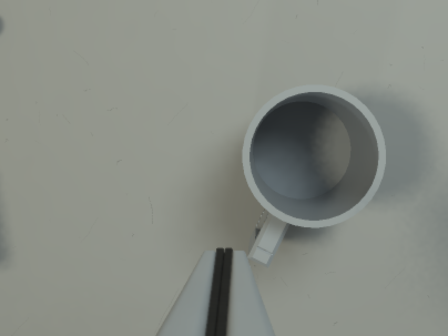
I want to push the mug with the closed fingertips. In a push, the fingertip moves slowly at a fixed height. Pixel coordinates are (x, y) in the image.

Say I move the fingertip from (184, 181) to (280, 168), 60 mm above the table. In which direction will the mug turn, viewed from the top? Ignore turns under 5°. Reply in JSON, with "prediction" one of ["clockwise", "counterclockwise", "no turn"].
{"prediction": "no turn"}
